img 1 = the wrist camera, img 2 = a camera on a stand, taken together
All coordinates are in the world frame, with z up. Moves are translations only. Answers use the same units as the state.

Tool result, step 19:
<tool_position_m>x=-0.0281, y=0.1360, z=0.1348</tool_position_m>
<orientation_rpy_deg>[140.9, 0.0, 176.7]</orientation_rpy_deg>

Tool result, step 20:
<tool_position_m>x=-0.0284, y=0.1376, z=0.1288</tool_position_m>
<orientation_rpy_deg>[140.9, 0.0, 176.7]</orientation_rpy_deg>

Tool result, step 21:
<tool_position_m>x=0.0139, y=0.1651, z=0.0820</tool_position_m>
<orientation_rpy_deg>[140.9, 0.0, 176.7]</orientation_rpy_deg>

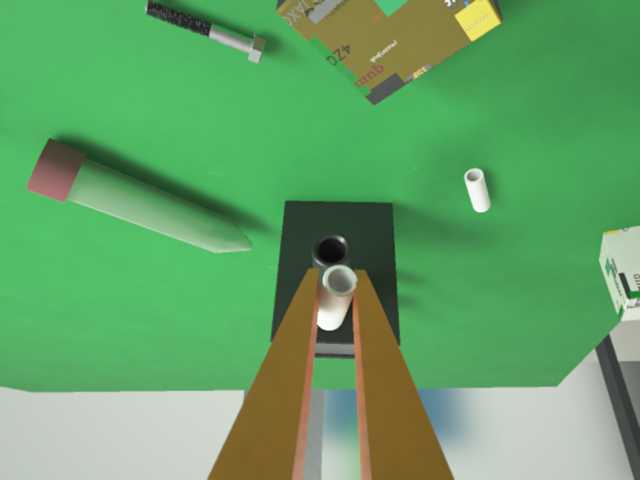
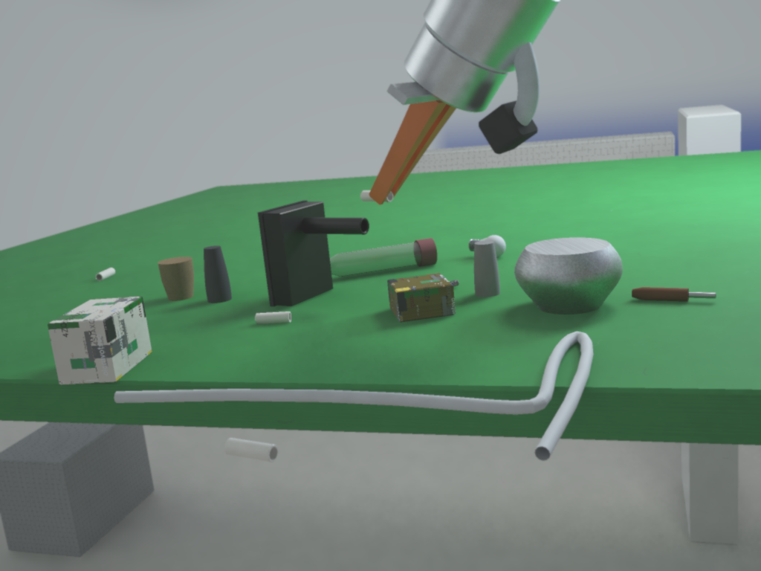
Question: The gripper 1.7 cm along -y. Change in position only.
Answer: x=0.0000, y=-0.0170, z=0.0000
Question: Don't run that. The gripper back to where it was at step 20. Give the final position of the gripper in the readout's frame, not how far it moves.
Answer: x=-0.0284, y=0.1376, z=0.1288
